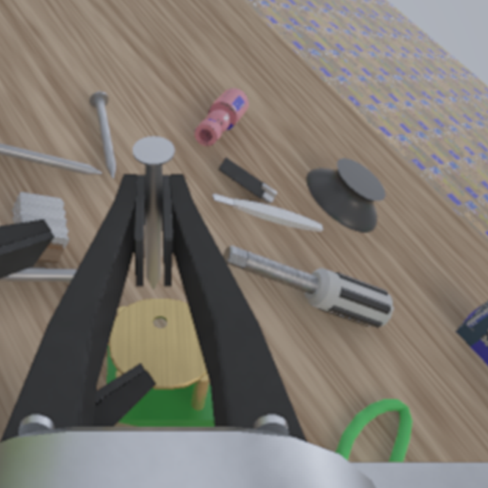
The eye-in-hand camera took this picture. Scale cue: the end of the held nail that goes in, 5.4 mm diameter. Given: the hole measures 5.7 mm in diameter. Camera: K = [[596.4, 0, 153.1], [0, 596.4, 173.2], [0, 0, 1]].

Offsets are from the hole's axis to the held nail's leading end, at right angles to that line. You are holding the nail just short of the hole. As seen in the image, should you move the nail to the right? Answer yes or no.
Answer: Yes
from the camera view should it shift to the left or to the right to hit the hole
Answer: to the right
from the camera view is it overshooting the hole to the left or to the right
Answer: to the left
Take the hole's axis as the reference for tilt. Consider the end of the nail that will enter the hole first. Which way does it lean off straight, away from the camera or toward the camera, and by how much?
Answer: Away from the camera, 2°
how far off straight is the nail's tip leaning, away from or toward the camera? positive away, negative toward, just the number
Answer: +2°
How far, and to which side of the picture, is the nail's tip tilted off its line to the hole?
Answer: 3° to the right
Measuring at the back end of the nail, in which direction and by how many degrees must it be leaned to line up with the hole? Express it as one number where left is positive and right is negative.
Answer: -3°
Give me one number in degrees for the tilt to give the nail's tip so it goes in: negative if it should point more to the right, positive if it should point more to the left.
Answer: +3°
